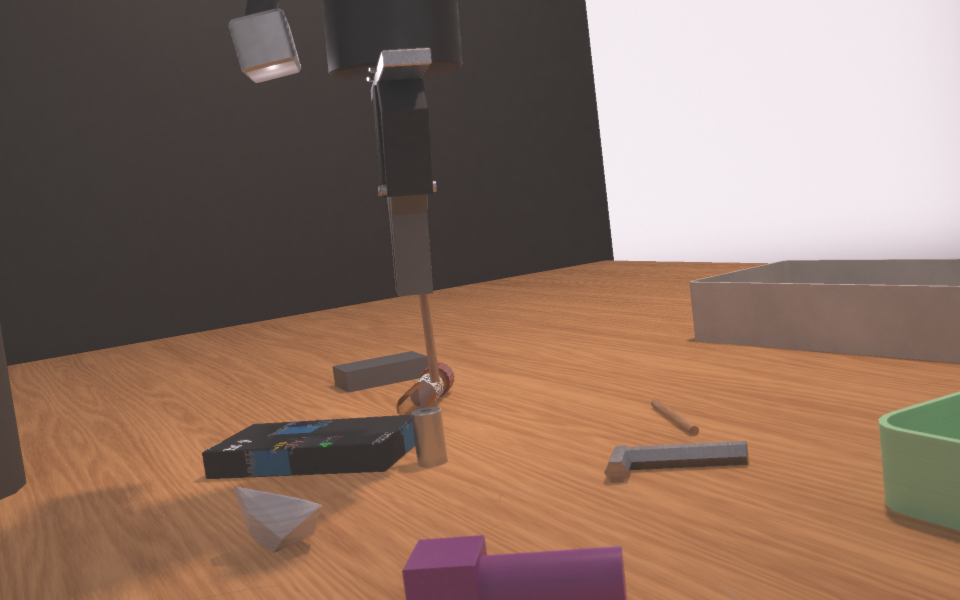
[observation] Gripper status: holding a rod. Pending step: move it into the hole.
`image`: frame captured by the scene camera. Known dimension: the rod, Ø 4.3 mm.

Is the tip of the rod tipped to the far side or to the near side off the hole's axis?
near side

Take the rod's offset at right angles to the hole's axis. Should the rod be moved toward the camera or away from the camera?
toward the camera

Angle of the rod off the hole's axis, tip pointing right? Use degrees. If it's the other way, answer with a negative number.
0

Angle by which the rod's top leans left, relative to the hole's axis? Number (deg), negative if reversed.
0

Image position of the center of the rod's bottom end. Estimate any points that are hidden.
x=435, y=382

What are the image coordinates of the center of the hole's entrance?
x=425, y=410

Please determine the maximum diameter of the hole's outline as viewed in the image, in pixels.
12

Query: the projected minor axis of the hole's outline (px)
2

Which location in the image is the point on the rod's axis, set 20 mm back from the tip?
x=429, y=338

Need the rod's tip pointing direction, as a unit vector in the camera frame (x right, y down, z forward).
[0.13, 0.99, 0.03]

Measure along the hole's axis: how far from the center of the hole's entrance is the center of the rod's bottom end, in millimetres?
10.3 mm

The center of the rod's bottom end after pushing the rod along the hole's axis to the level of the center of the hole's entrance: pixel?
x=438, y=404

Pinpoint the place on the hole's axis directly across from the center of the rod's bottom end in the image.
x=422, y=387

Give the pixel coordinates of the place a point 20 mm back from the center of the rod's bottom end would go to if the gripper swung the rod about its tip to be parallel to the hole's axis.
x=429, y=338
